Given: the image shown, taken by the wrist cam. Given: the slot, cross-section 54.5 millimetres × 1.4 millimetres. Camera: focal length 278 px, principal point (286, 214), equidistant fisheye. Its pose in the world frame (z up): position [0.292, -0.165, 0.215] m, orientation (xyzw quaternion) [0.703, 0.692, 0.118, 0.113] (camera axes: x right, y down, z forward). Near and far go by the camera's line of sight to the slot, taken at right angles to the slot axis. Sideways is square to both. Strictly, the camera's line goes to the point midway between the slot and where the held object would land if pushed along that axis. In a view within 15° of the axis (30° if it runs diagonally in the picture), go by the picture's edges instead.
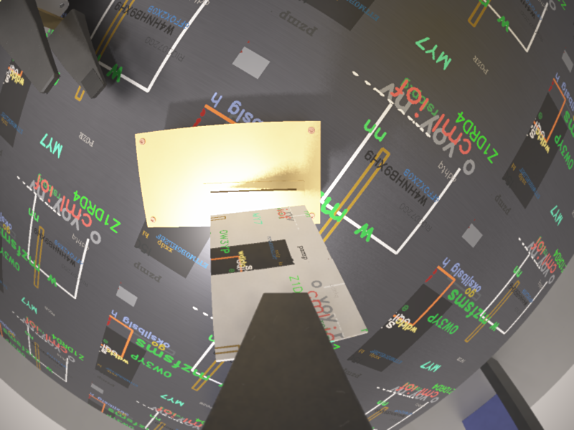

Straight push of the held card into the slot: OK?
Not yet. Swing the held card's tail end 17.2 deg left and 10.6 deg closer to the camera, pivoting on its tip. Move the held card 7 mm left and 5 mm closer to the camera. Then slide it straight in.
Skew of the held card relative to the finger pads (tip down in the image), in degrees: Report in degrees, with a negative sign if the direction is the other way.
-15.9
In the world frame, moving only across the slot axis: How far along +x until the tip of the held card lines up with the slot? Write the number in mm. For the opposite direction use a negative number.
-7
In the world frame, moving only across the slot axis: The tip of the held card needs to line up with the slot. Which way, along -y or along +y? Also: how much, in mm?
5 mm -y
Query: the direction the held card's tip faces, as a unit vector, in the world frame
[-0.27, -0.21, -0.94]
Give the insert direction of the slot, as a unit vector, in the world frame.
[0.00, 0.00, -1.00]
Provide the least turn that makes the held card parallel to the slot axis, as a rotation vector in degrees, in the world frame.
[12, -16, 0]
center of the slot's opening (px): (252, 190)
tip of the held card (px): (258, 210)
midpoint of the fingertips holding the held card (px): (285, 309)
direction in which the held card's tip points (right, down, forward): [-0.22, -0.56, 0.80]
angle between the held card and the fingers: 20.1 deg
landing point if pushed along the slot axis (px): (260, 201)
